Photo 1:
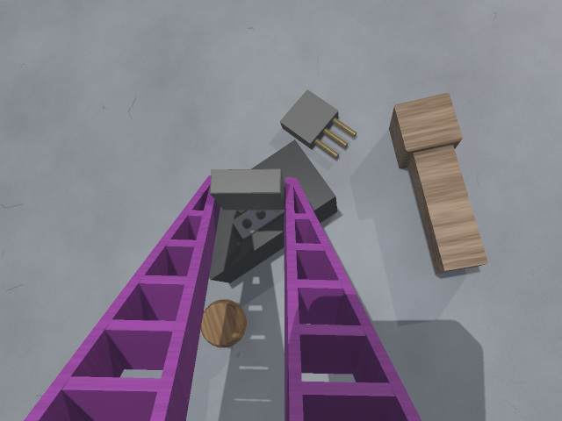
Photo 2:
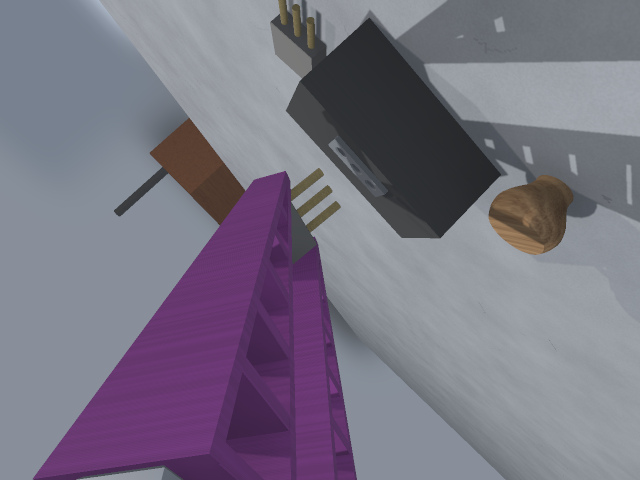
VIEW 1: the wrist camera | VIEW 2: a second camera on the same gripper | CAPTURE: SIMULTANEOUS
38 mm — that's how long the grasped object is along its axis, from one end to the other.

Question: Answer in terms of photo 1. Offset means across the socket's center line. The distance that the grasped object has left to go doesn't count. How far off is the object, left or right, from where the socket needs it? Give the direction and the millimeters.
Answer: 2.2 mm right
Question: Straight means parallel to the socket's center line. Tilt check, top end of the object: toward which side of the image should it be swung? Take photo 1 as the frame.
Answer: Left
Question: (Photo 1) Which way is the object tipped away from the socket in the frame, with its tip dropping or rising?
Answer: dropping
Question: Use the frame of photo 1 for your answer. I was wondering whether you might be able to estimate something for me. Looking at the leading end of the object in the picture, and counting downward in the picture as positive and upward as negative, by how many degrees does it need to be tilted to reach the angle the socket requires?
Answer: -2°
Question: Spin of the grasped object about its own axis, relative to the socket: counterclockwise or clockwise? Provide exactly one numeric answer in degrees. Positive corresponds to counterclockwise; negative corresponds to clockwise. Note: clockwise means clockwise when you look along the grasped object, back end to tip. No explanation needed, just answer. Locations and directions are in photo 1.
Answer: -33
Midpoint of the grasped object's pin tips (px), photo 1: [259, 209]
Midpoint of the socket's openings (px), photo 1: [260, 214]
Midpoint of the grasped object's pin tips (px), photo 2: [329, 188]
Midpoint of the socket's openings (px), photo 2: [355, 169]
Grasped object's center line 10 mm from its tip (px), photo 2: [308, 205]
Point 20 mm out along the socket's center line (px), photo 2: [317, 206]
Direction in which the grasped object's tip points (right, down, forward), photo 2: [0.76, -0.63, 0.17]
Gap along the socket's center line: 12.4 mm
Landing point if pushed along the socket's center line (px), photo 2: [353, 165]
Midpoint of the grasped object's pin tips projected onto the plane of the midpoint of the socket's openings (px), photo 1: [264, 215]
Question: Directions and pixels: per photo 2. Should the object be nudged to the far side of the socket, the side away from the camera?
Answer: Yes
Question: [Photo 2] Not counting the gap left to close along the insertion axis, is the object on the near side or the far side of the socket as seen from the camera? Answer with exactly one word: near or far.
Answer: near
